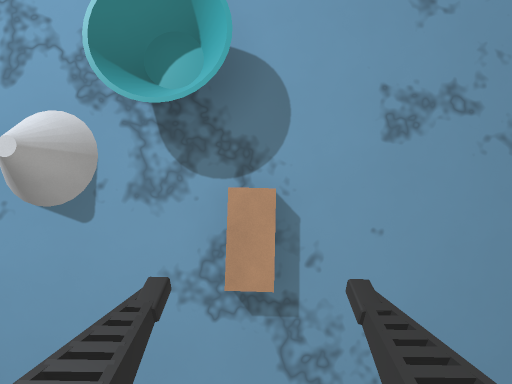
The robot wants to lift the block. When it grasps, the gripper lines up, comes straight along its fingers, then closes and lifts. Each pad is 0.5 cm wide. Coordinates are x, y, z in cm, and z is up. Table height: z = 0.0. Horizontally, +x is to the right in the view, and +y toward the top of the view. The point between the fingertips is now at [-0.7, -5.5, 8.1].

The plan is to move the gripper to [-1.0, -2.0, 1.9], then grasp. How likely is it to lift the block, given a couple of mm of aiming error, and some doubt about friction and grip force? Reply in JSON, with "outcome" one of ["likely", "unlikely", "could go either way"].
{"outcome": "unlikely"}

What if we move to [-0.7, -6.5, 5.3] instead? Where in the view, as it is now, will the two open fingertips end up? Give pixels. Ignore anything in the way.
[188, 288] and [328, 289]

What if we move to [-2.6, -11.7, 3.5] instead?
[161, 368] and [289, 370]
